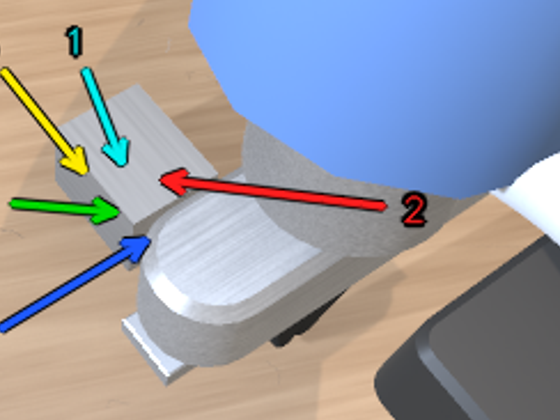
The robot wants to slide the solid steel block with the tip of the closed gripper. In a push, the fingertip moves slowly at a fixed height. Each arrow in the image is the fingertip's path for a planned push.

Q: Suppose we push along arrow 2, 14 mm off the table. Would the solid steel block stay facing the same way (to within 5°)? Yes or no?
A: No
